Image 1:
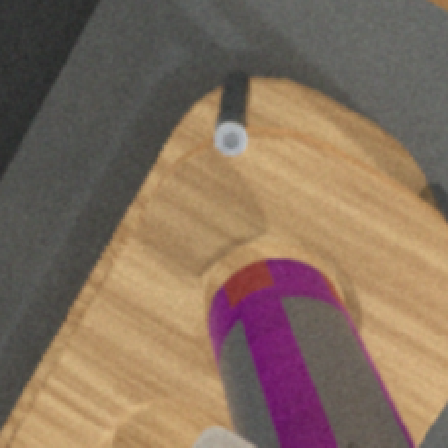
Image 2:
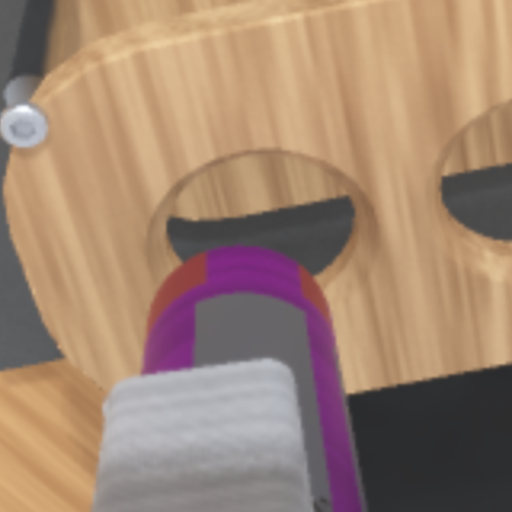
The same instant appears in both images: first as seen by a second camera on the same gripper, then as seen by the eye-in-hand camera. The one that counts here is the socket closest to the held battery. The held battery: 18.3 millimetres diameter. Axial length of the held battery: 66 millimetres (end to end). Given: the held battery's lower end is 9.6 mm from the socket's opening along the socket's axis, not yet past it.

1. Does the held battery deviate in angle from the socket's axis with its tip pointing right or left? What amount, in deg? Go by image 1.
left, 11°
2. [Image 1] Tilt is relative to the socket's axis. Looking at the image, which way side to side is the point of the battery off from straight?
Left
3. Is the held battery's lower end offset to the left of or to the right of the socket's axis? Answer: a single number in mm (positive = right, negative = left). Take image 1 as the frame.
0.2
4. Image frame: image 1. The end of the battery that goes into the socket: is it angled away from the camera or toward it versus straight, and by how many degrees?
Toward the camera, 8°
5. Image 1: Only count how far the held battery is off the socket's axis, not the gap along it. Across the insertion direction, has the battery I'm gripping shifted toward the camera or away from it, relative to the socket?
It has shifted toward the camera.
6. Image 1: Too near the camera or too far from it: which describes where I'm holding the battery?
Too near the camera.
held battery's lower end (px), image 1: [275, 318]
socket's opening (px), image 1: [273, 315]
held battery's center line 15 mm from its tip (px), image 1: [301, 387]
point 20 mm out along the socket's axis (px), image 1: [275, 383]
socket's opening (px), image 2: [263, 246]
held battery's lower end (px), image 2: [239, 328]
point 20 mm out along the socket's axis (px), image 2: [277, 385]
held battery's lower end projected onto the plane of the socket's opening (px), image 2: [235, 265]
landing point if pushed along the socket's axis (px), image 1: [274, 290]
